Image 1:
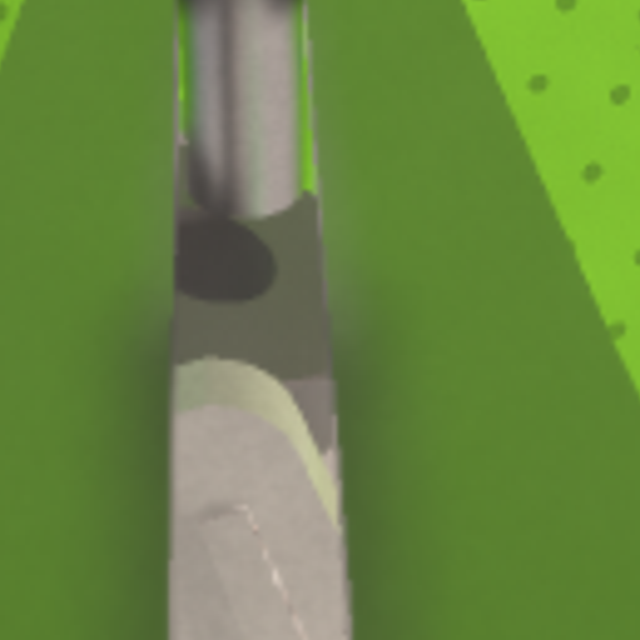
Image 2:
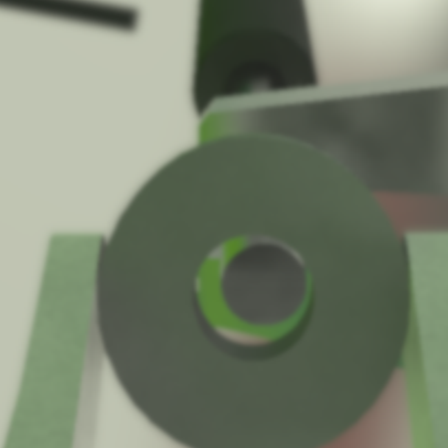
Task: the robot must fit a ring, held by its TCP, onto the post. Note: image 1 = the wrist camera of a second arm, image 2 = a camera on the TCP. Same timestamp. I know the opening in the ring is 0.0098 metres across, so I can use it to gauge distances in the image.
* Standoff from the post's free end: 6.1 mm
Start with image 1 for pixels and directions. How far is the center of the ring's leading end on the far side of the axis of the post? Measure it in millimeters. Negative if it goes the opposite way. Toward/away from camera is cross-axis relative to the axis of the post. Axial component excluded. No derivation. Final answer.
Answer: 1.0
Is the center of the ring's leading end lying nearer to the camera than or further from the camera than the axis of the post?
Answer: Further
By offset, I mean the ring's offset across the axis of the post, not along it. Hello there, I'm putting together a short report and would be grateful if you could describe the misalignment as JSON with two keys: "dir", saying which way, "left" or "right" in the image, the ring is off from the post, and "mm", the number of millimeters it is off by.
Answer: {"dir": "left", "mm": 2.8}
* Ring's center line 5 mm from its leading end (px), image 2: [253, 292]
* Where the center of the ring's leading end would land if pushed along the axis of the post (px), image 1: [202, 176]
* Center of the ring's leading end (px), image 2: [253, 283]
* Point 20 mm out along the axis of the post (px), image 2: [268, 396]
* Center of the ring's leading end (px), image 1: [205, 254]
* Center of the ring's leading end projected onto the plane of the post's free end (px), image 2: [252, 254]
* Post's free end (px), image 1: [246, 183]
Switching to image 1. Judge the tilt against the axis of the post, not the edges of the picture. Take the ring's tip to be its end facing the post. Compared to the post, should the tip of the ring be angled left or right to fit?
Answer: Left.
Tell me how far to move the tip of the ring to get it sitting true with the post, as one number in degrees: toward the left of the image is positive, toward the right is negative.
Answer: 16.7°
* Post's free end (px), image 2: [263, 284]
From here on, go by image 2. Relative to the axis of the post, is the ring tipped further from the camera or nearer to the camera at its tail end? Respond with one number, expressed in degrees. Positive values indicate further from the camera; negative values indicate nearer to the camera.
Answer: -16.8
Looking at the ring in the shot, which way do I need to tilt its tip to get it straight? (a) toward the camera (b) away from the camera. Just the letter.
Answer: a
